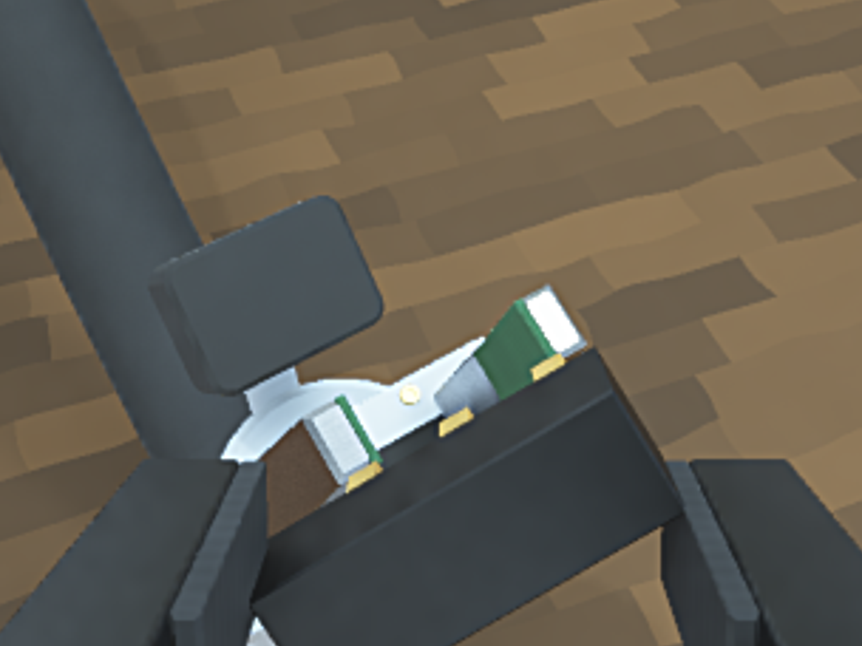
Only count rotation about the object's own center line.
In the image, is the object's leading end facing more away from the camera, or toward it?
away
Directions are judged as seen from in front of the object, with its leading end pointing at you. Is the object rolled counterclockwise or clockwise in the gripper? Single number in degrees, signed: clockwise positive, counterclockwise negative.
+31
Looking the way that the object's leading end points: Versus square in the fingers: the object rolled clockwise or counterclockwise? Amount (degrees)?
31° counterclockwise
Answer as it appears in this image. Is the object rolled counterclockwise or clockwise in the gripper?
counterclockwise
